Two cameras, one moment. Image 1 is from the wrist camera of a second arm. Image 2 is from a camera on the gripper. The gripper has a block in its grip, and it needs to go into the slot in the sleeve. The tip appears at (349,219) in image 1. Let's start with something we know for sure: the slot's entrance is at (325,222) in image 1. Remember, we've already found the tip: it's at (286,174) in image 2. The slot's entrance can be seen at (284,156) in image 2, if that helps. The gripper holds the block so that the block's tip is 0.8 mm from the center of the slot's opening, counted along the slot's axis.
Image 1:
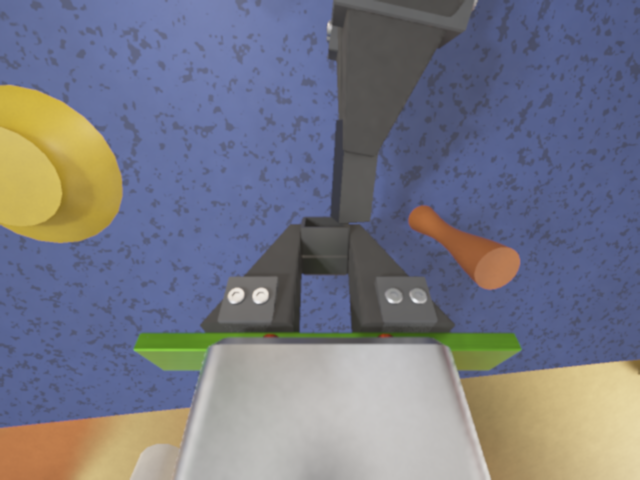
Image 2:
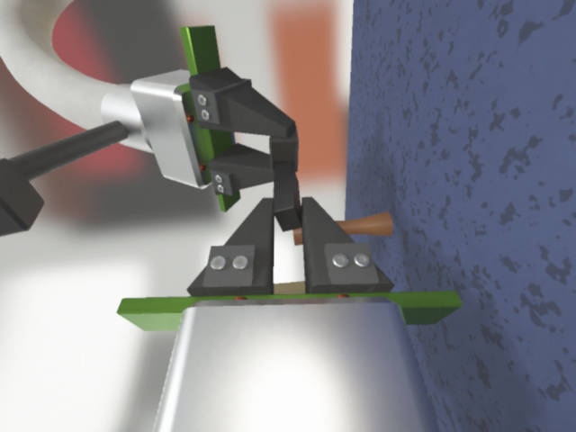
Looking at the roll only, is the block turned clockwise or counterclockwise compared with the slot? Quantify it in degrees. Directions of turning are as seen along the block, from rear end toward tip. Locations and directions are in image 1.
18° counterclockwise
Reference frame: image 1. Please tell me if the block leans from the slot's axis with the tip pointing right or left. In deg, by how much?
3° left
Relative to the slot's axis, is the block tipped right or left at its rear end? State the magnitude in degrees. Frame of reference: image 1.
3° right
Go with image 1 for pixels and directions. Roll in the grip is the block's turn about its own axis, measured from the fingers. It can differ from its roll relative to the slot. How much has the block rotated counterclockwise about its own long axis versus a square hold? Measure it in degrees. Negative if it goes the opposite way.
18
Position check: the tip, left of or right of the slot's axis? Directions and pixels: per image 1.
Right
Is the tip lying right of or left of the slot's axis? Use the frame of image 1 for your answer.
Right
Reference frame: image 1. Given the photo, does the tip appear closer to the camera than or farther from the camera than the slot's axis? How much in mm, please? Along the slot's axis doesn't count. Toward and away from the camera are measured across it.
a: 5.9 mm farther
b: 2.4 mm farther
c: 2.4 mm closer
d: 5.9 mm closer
b
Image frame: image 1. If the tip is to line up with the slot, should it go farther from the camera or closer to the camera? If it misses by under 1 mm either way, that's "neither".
Closer
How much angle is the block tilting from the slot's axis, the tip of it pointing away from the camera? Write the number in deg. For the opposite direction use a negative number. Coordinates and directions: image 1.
0
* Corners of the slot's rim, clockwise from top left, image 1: (305,217), (343,217), (346,227), (304,227)
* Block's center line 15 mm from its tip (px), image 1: (352,187)
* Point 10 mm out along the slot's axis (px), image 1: (325,201)
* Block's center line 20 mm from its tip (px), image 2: (287,193)
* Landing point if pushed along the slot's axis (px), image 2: (286,173)
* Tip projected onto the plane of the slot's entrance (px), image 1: (349,221)
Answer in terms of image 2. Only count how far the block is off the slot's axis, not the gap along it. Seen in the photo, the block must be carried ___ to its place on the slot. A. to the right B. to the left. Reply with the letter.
B
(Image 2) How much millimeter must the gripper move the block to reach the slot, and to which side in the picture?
1.4 mm to the left
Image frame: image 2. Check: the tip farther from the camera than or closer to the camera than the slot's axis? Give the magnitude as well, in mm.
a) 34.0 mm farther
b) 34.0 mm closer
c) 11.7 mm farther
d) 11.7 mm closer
c
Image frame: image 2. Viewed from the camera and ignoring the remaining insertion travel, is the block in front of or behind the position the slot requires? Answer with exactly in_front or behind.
behind
